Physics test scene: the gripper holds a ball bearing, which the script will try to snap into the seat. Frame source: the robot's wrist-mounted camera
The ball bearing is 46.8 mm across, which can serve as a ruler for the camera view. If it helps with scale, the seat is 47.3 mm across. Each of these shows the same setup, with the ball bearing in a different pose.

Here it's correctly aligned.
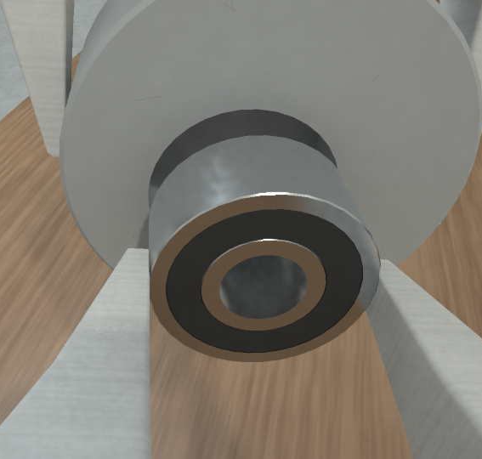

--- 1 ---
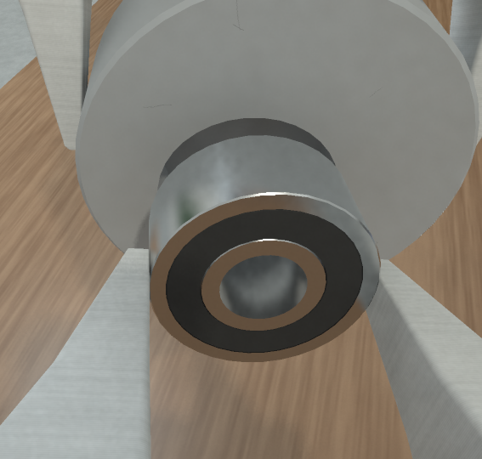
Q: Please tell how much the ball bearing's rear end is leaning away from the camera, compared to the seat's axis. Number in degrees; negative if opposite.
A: -5.4
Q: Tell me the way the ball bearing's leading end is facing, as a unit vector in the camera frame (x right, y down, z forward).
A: [0.00, -0.61, 0.80]

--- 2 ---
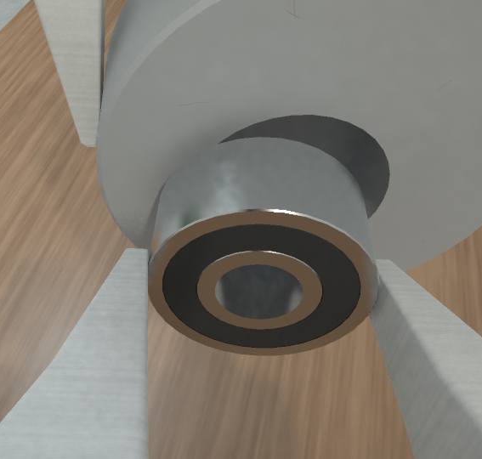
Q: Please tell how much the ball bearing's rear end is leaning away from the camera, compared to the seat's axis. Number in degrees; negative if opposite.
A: -4.9
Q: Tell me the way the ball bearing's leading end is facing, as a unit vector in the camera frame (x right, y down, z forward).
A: [0.13, -0.70, 0.70]

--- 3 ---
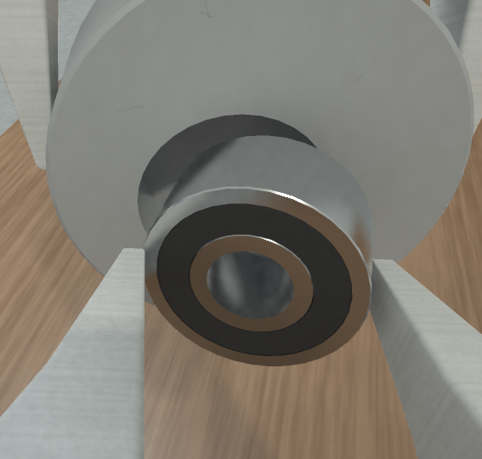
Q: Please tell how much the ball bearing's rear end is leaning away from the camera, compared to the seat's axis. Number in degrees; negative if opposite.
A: -6.6
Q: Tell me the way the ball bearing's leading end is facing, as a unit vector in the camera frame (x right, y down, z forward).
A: [0.31, -0.56, 0.77]

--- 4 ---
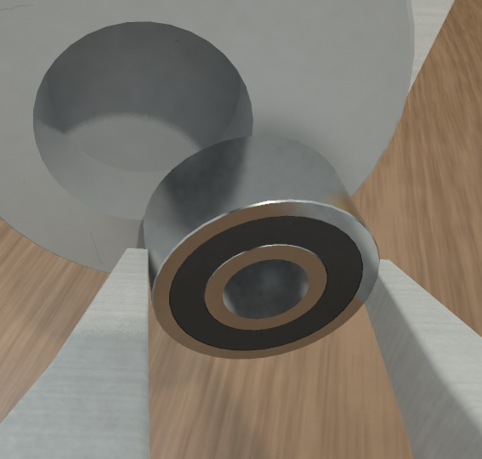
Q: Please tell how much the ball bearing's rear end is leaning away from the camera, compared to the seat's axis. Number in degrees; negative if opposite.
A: 4.3
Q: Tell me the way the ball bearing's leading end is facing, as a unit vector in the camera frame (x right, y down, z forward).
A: [-0.09, -0.65, 0.75]

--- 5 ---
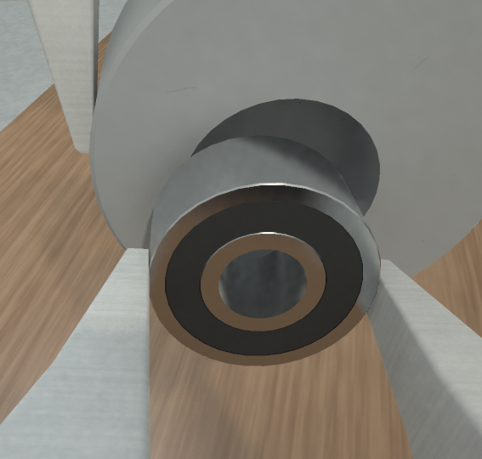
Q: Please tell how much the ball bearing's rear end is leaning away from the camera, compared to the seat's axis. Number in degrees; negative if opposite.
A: -5.3
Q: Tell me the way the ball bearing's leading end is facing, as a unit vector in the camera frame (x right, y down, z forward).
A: [0.04, -0.54, 0.84]
